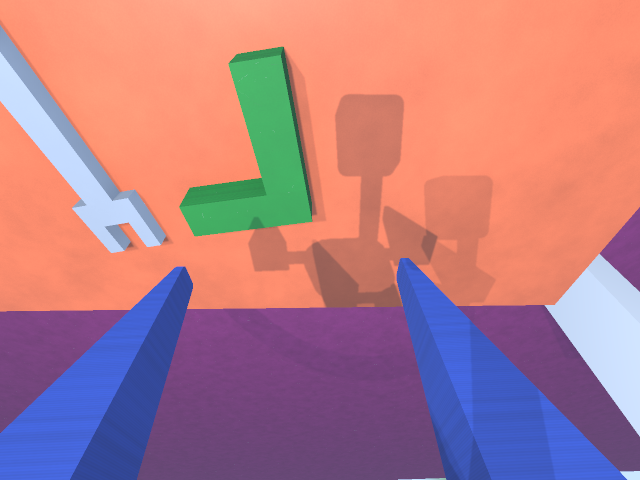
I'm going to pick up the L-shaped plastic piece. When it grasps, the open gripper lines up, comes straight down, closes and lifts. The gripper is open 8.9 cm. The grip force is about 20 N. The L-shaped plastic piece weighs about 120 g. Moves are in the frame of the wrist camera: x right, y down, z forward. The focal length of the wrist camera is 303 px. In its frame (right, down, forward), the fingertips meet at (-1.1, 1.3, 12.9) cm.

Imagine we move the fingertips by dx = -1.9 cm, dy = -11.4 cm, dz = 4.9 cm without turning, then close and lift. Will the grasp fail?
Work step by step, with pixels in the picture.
Open fingertips: (193, 72) and (344, 67)
Their height above the table: 1.0 cm
Way in: clear.
The fingers overlap it by 1.7 cm from their tips.
Width at the pads: 2.9 cm
Once gripped, the pads press on it head-on.
Weight: about 120 g
Center of mass: (260, 171), 6.5 cm horizontally from the middle of where it's gripped
The pads can hold that.
Answer: No
